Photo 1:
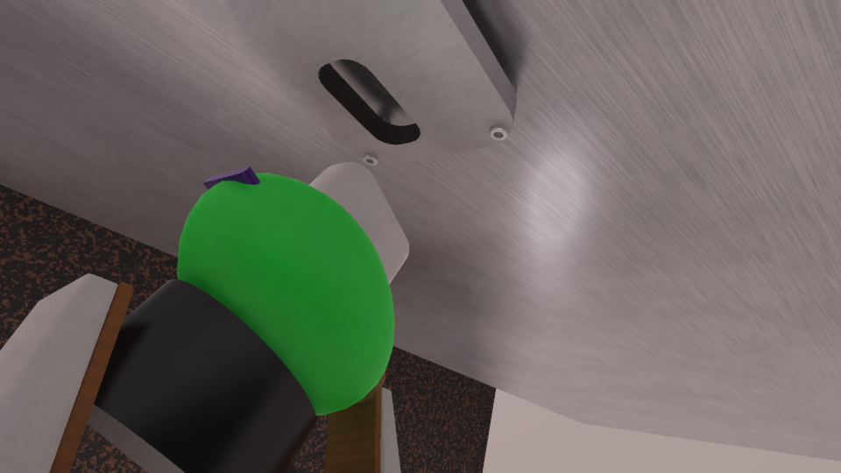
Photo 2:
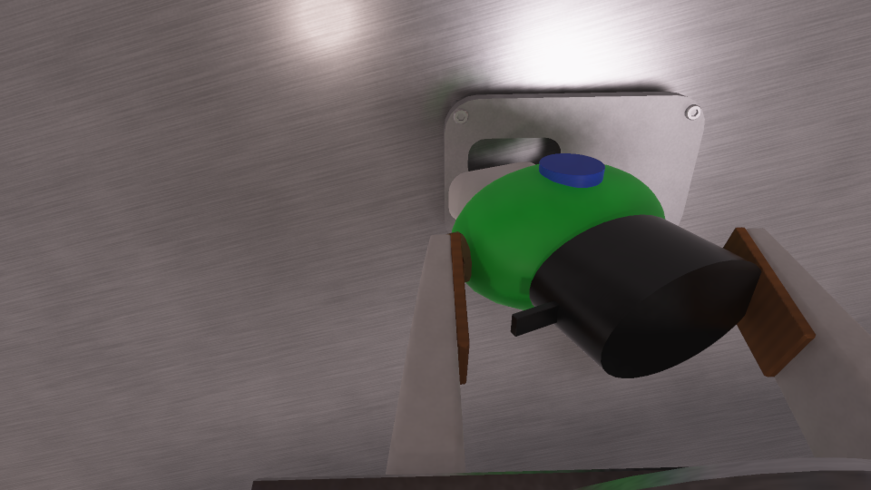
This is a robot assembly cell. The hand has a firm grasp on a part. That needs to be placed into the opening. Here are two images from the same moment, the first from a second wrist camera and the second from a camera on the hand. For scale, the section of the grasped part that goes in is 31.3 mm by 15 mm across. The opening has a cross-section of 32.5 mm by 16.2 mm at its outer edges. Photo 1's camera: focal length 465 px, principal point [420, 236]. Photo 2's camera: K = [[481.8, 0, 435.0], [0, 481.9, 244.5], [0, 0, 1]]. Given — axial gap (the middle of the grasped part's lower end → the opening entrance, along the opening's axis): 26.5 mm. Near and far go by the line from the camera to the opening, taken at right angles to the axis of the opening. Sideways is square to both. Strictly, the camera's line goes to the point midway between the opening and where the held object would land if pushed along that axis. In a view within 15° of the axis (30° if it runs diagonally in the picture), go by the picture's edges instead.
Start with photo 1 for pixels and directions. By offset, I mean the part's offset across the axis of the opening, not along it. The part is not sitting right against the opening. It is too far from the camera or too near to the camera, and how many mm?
Too far from the camera, by 7.0 mm.
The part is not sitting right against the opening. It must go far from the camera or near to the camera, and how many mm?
Near to the camera, by 7.0 mm.
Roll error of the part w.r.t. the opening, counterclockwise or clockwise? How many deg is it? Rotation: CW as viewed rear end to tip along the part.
0°
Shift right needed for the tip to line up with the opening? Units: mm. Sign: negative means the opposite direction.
-8.4
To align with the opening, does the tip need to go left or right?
Left
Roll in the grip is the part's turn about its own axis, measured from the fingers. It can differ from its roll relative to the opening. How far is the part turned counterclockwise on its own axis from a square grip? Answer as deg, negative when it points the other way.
0
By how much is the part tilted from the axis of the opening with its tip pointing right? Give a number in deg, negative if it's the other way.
17
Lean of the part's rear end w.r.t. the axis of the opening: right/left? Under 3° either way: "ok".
Left
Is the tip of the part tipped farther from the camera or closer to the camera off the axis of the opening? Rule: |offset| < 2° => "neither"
Farther
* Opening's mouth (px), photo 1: [371, 106]
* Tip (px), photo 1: [370, 212]
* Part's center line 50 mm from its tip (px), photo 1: [241, 366]
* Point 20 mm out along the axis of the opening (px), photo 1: [349, 168]
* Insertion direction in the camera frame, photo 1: [0.23, -0.89, 0.40]
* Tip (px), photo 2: [492, 189]
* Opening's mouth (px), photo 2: [514, 160]
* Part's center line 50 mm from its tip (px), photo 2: [611, 268]
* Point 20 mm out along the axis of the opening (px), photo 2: [524, 180]
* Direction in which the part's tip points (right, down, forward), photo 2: [-0.43, -0.44, 0.79]
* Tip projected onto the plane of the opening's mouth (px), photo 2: [483, 161]
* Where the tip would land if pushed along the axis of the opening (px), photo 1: [395, 131]
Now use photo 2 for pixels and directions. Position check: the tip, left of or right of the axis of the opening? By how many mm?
Left, 9.9 mm
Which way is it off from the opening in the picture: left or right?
Left
